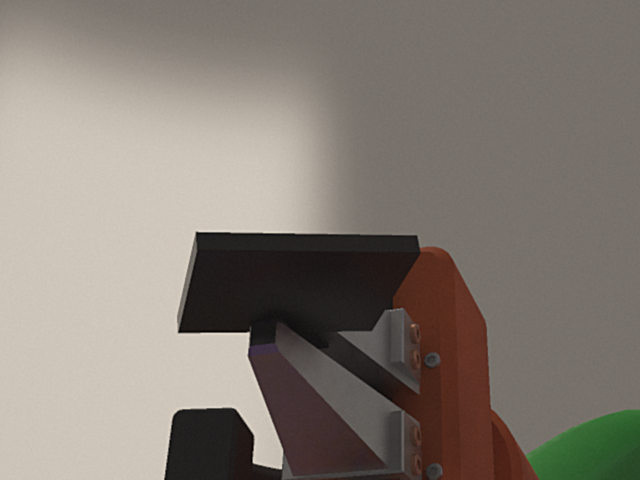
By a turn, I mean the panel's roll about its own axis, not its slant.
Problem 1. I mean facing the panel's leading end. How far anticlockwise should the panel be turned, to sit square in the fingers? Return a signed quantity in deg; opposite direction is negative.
-9

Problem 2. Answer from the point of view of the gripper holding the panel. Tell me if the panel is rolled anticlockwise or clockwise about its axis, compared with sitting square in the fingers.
Clockwise

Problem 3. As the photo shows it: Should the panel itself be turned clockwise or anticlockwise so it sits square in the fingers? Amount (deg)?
Clockwise, 9°

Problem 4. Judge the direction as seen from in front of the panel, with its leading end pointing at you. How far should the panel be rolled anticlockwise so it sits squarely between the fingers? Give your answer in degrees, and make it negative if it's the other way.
-9
